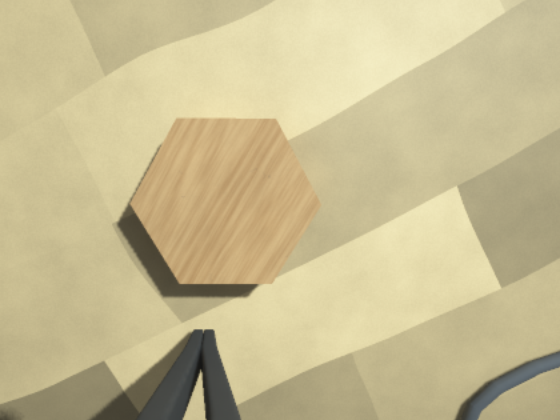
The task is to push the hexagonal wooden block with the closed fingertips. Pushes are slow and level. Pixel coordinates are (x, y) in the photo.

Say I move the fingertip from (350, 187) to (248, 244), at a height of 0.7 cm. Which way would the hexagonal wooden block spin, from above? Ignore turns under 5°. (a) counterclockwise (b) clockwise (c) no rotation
b
